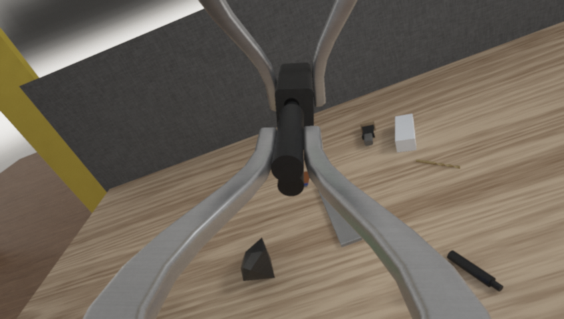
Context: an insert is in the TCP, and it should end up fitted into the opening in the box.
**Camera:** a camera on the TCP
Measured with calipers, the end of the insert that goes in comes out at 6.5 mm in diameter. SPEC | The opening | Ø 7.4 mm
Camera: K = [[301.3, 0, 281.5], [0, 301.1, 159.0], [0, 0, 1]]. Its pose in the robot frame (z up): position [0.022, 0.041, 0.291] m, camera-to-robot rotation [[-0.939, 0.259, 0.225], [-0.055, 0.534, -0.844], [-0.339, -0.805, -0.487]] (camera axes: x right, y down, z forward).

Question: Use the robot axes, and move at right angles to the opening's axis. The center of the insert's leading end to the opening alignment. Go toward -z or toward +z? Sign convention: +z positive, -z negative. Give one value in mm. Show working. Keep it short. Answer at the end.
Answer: Move to the right ≈ -0.4 mm, along [-0.93, 0.00, -0.38]
Move further from the camera ≈ 1.1 mm, along [0.38, -0.01, -0.93]
z: -0.4 × -0.38 + 1.1 × -0.93 = -0.9 mm
Answer: -0.9
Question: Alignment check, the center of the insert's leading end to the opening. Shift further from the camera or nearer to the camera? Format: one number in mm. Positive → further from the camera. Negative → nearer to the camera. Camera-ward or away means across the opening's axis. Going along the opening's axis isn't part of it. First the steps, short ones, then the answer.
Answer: Leading end at [292, 107], opening at [291, 105]
Gap along the axis ≈ 5.5 mm
Pushed straight in, it lands at [292, 103]
Its miss has a component of 2.1 px nearer to the camera
Scale that way ≈ 1.98 px/mm
Offset = 2.1 / 1.98 = 1.1 mm
Answer: +1.1
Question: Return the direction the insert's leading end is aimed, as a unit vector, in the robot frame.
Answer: [-0.01, -1.00, 0.00]
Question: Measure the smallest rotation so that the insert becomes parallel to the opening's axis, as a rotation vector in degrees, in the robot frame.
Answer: [-1, 0, 0]
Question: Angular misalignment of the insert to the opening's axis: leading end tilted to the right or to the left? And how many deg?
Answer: Right, 1 degree
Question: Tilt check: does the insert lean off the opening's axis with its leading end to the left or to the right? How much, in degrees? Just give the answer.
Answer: Right, 1 degree
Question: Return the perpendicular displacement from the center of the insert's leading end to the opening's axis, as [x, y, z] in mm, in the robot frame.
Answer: [0.8, 0.0, -0.8]
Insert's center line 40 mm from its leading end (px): [288, 152]
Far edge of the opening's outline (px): [291, 112]
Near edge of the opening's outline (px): [292, 97]
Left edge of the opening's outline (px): [283, 104]
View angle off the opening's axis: 23 degrees
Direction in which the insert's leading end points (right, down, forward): [0.06, -0.53, 0.84]
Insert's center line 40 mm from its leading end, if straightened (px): [289, 153]
